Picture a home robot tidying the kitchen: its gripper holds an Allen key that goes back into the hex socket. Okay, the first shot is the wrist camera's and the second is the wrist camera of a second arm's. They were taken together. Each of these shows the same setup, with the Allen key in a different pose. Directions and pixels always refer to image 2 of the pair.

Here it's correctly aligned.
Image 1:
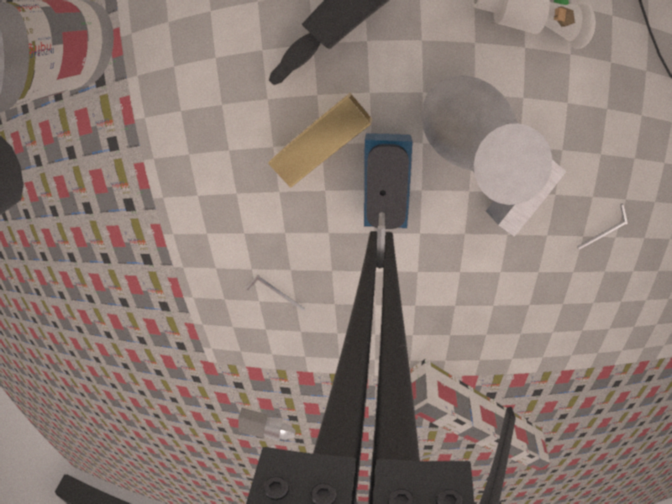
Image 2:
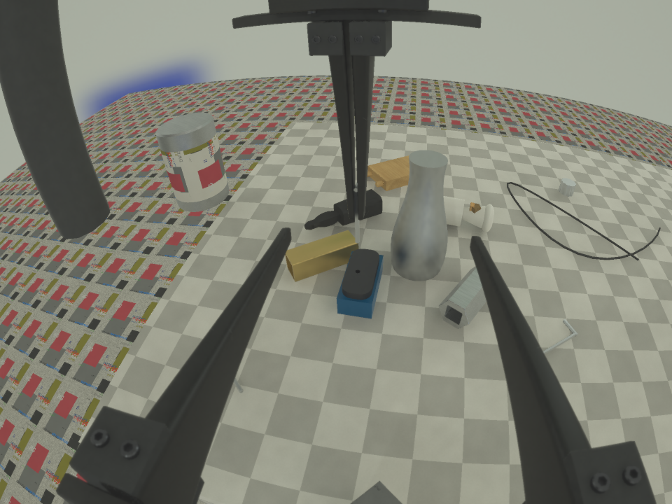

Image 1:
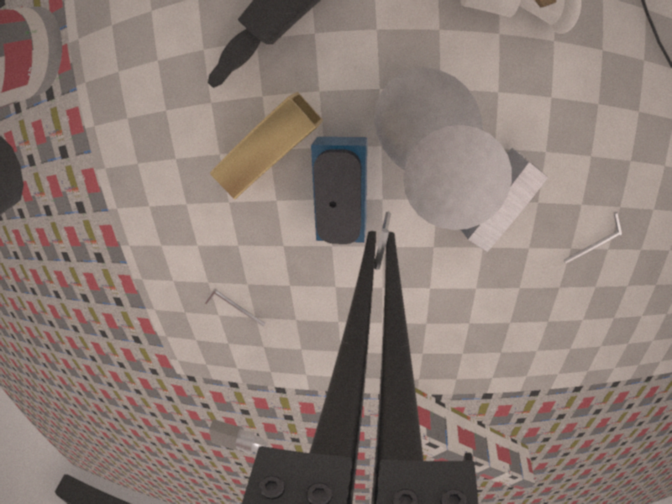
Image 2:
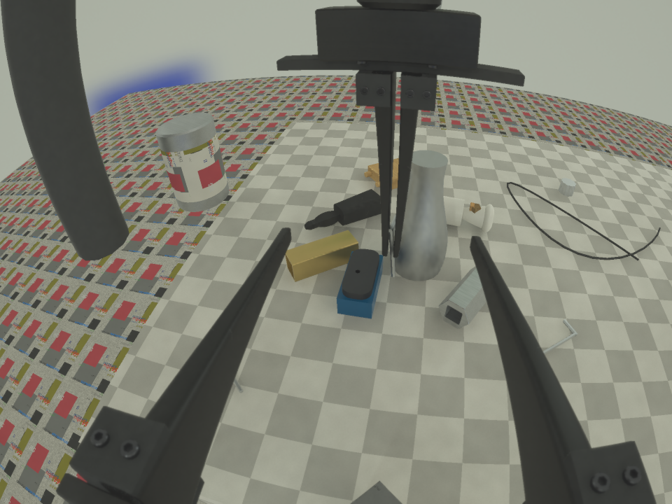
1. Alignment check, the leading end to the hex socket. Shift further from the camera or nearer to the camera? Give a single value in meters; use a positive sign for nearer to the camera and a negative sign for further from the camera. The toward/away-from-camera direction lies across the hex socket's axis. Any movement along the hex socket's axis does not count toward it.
-0.006
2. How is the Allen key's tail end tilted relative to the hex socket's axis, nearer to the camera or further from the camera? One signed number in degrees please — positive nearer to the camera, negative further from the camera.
1
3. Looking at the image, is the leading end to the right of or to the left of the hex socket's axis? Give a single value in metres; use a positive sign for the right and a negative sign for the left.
0.026
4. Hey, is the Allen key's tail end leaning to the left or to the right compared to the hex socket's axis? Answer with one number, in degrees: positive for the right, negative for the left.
-5
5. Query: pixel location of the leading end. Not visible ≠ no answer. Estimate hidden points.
(393,276)
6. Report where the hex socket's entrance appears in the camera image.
(357,271)
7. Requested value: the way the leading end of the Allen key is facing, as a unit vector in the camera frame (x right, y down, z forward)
[0.14, 0.74, 0.65]

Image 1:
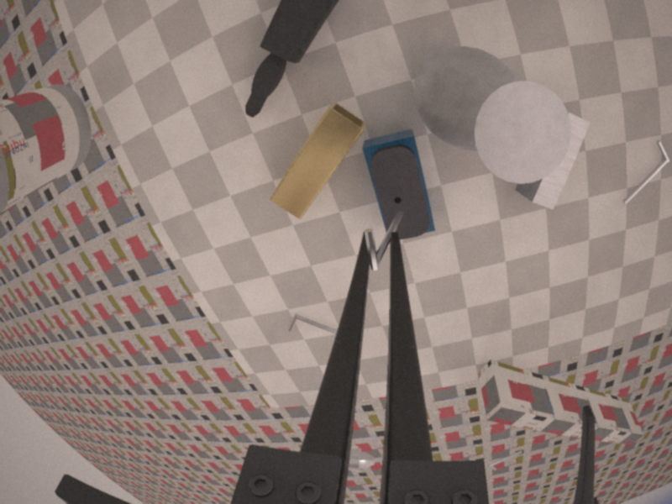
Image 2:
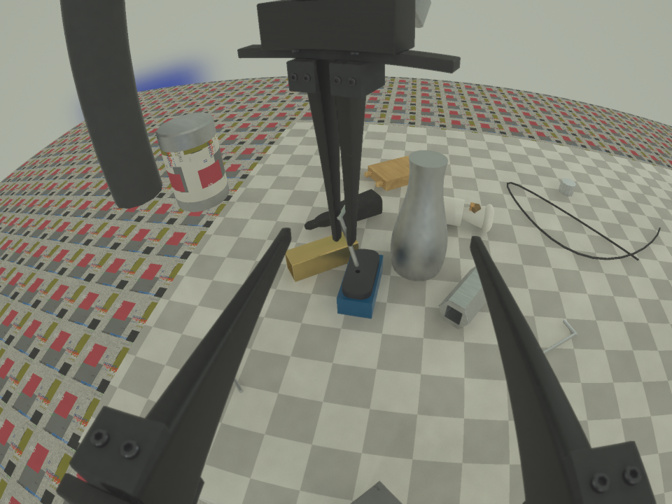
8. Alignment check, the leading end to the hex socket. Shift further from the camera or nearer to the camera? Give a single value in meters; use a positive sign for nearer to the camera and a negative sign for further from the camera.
-0.003
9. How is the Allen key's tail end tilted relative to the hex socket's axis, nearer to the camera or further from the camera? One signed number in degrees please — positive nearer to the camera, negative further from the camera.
-4
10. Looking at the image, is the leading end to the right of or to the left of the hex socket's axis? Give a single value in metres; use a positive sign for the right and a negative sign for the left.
0.000
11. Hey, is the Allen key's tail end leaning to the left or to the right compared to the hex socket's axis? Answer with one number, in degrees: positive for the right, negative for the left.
-14
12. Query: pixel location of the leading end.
(357,265)
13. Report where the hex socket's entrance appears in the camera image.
(357,271)
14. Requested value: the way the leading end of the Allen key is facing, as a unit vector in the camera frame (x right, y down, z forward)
[0.29, 0.76, 0.58]

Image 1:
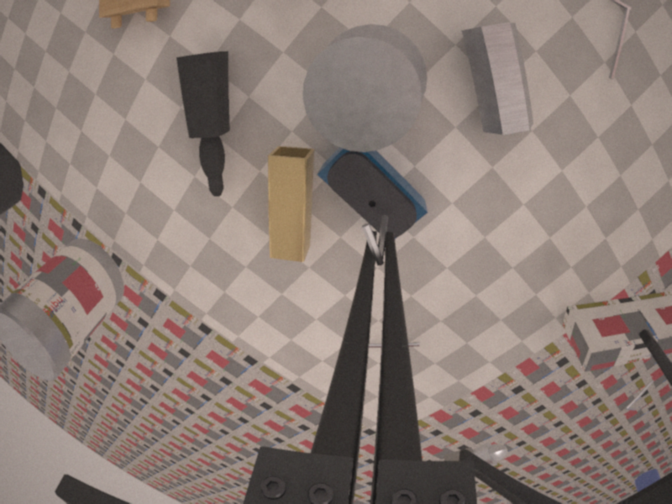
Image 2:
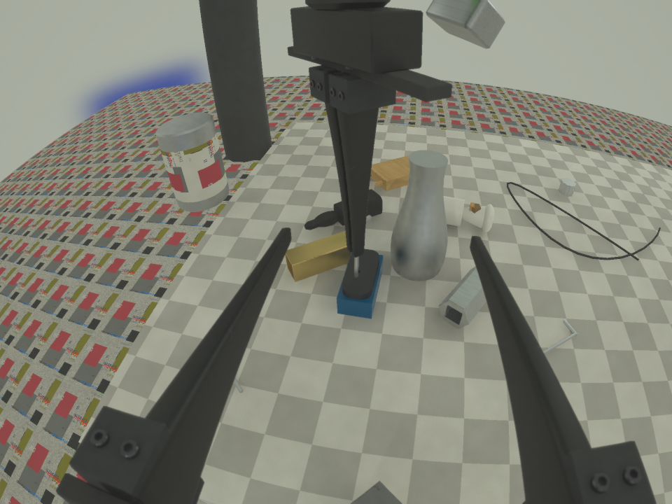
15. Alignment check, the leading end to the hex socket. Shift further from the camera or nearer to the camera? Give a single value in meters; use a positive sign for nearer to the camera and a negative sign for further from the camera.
-0.008
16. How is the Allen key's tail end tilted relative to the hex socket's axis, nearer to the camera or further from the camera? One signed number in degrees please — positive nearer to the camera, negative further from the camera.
-3
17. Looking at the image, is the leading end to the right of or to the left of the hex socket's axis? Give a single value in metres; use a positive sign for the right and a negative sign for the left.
-0.001
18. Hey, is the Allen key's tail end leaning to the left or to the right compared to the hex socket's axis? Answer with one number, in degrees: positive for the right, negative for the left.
1
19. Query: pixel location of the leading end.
(356,276)
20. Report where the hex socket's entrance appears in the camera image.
(357,271)
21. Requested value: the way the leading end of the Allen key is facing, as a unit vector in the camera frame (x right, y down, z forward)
[0.02, 0.79, 0.61]
